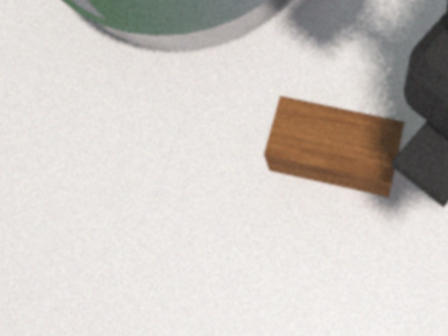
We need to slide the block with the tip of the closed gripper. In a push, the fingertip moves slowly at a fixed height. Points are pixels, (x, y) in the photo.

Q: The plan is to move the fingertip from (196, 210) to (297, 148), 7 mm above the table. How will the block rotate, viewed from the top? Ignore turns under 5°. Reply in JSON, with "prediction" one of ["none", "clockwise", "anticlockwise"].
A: {"prediction": "clockwise"}
